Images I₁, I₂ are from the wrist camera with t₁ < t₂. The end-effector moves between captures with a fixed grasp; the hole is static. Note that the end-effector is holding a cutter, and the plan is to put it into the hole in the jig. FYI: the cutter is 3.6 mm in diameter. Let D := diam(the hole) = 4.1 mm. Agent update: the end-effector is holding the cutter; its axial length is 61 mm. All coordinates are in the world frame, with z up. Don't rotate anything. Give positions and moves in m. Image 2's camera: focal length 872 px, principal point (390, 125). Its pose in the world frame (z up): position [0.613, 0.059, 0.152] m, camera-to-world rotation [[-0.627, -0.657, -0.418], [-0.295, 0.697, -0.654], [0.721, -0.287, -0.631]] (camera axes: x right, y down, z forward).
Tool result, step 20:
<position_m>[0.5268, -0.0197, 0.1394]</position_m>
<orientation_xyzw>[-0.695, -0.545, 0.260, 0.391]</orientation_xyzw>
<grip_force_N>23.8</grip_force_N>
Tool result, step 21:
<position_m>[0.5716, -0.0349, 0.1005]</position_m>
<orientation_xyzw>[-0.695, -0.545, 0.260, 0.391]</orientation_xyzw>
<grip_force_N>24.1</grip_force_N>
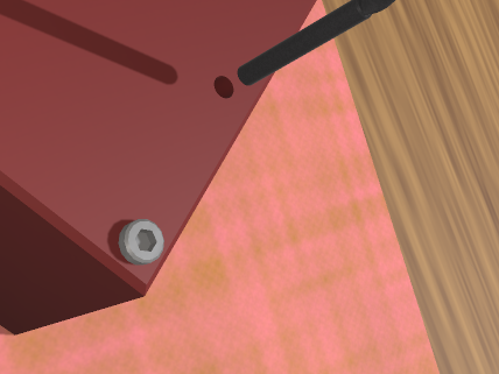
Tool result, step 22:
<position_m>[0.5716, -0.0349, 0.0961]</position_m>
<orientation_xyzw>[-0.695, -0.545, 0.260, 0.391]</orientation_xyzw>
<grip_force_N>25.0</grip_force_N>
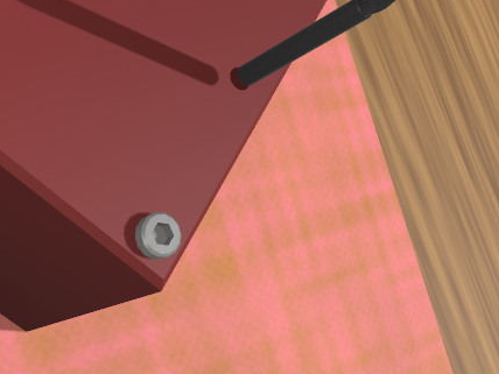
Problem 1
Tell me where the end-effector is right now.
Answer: [0.5716, -0.0349, 0.0961]

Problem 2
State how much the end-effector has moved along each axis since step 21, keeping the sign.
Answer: [0.0000, 0.0000, -0.0044]
